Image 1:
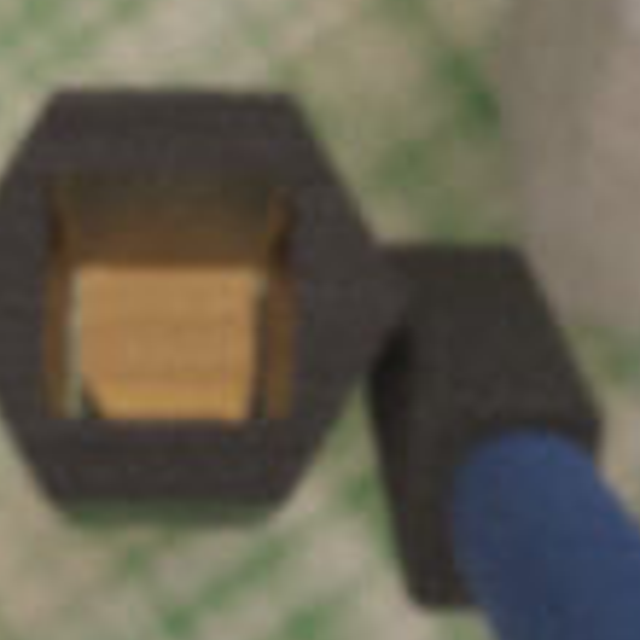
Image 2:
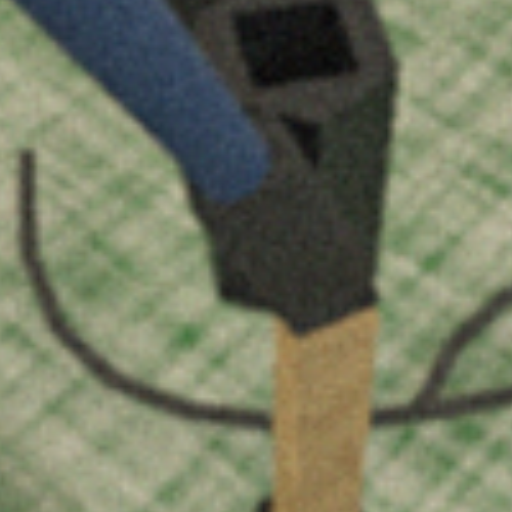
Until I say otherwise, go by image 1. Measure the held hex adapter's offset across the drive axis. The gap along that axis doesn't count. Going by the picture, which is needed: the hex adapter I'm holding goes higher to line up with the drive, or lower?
higher

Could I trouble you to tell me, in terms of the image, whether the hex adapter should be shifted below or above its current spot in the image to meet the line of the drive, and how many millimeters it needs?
Above, 4.5 mm

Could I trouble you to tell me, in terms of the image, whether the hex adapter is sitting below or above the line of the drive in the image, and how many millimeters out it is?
Below, 4.5 mm
